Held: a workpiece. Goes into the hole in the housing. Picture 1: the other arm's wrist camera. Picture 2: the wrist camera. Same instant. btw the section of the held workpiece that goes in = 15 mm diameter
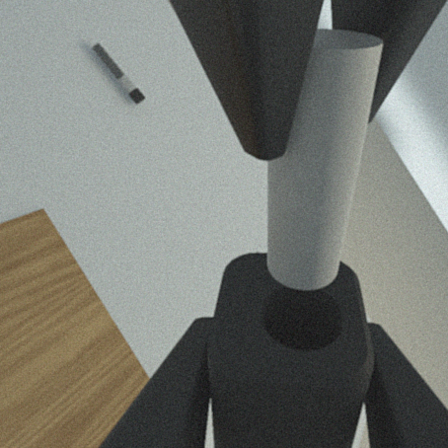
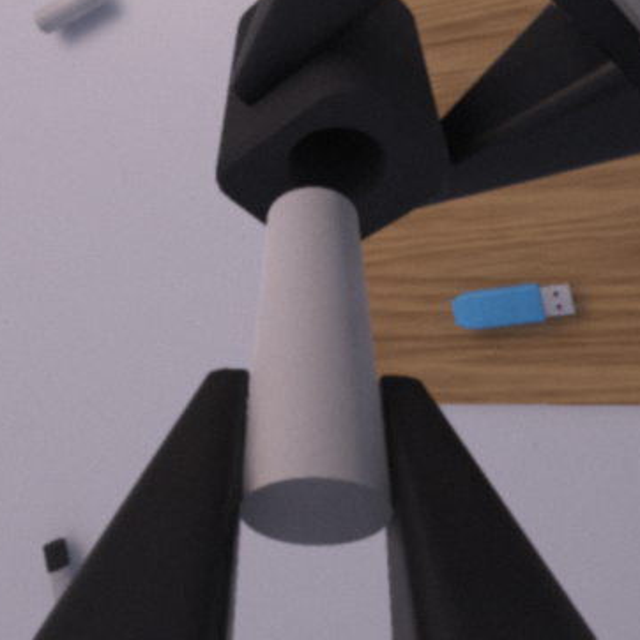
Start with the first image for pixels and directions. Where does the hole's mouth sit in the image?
[302, 314]
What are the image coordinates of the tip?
[302, 264]
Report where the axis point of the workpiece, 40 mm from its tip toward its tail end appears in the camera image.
[323, 50]
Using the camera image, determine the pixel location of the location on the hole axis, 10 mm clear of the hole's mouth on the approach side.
[306, 275]
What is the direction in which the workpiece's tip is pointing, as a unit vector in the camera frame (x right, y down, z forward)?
[-0.03, 0.87, 0.50]
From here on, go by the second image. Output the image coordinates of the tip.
[312, 220]
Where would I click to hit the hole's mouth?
[336, 166]
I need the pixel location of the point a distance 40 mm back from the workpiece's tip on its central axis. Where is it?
[315, 496]
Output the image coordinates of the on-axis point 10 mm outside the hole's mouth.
[339, 212]
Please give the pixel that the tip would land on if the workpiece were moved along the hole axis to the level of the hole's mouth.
[312, 185]
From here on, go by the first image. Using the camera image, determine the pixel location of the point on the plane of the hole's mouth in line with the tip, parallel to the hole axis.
[299, 293]
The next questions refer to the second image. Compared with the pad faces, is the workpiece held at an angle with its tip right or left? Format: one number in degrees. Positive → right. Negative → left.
0
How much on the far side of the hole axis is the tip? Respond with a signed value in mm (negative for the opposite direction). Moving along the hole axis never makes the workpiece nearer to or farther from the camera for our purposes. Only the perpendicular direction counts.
+3.9
